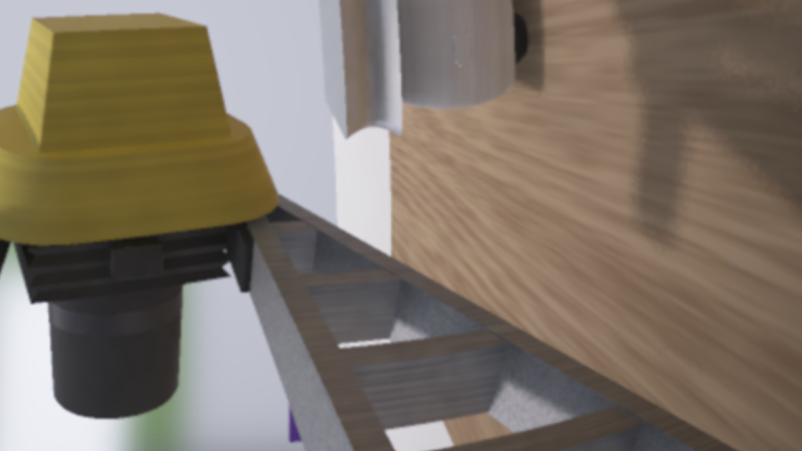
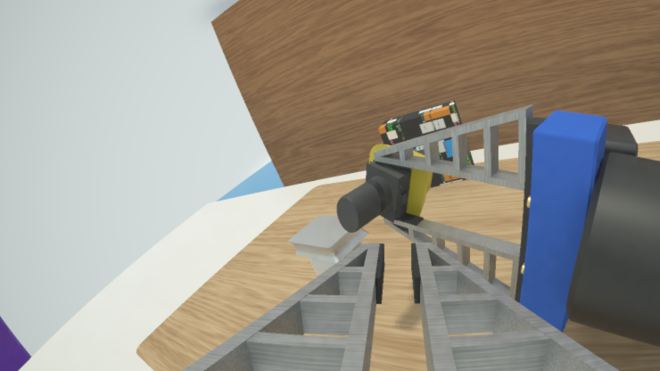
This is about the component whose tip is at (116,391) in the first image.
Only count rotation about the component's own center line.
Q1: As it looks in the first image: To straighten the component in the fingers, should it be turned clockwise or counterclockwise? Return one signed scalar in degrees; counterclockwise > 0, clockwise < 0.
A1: -15

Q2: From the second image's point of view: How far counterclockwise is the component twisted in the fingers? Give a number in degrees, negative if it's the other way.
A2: -15

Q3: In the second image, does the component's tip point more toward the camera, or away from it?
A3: toward
